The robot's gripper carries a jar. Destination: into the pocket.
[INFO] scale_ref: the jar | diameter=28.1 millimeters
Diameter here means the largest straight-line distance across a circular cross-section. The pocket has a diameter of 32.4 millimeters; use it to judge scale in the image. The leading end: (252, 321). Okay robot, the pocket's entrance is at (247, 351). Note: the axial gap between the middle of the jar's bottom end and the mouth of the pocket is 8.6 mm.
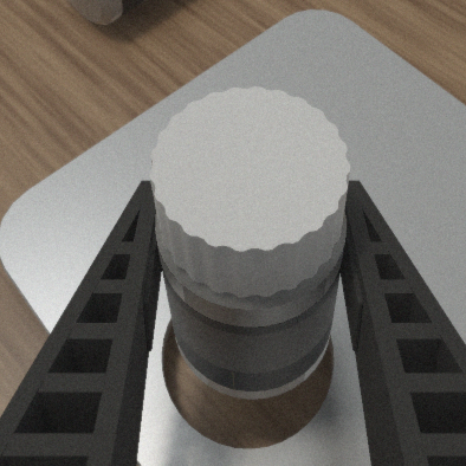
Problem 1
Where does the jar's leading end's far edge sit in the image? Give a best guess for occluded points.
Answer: (253, 260)
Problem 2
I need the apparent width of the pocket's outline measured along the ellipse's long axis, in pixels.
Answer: 180 px
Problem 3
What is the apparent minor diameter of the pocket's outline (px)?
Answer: 172 px
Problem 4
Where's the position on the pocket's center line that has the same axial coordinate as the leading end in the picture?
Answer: (247, 335)
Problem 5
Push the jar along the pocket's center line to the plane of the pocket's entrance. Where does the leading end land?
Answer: (251, 337)
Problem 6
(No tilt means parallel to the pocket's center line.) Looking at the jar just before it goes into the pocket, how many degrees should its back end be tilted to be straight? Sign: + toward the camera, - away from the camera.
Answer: +4°
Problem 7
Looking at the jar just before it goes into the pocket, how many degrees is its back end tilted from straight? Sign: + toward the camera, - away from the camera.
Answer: -4°
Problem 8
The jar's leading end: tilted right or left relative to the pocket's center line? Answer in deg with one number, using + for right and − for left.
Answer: 1
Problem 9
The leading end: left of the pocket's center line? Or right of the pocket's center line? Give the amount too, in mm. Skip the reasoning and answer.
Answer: Right, 1 mm
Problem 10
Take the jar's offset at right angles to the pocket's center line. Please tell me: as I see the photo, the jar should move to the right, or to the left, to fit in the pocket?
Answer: To the left
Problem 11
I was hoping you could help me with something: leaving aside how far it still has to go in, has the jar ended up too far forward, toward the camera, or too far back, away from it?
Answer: back
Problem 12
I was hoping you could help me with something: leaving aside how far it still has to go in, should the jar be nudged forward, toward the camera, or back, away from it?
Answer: forward
